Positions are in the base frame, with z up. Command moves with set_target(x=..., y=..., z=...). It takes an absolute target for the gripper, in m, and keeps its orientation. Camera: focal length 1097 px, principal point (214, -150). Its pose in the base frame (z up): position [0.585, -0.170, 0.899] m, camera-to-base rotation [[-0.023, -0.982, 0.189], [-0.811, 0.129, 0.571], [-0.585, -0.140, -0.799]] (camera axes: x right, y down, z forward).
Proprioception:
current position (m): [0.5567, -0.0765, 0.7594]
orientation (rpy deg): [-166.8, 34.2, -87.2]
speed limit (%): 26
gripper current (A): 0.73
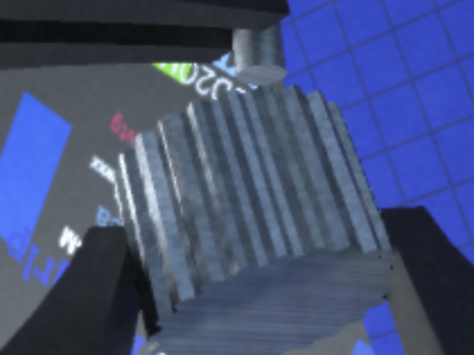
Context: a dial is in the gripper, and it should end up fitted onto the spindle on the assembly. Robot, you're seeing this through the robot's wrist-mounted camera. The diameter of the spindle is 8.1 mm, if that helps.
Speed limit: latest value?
26%

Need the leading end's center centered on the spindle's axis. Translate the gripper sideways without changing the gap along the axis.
set_target(x=0.5541, y=-0.0778, z=0.7505)
